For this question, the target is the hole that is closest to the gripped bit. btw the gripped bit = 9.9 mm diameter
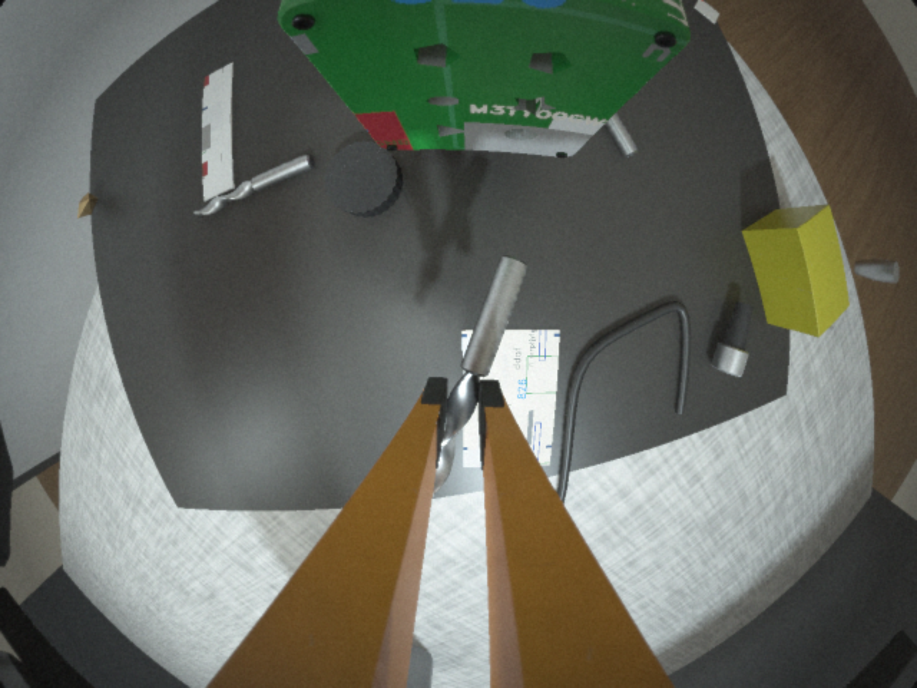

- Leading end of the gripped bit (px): (514, 259)
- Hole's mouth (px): (520, 134)
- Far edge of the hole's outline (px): (520, 140)
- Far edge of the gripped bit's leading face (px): (513, 262)
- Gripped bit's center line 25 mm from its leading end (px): (489, 330)
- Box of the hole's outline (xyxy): [504, 128, 536, 140]
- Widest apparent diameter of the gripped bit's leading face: 24 px
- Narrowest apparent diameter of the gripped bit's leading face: 5 px
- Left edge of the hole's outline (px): (504, 134)
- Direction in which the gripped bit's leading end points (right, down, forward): [0.34, -0.94, -0.06]
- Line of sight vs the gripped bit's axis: 78°
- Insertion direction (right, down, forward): [0.04, -0.98, -0.22]
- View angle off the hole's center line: 68°
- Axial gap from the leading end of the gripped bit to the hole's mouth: 42 mm
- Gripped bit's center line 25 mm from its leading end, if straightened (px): (510, 334)
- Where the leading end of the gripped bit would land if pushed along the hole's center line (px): (518, 139)
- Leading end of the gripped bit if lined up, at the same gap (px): (517, 259)
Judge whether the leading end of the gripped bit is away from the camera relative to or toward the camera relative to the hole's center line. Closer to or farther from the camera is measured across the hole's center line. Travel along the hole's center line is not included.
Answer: Away
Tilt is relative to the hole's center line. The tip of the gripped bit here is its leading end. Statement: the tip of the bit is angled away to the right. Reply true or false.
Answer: true
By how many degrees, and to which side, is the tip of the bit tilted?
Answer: 16° to the right
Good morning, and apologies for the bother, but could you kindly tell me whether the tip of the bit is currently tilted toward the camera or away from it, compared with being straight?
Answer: Away
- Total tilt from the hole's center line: 20°
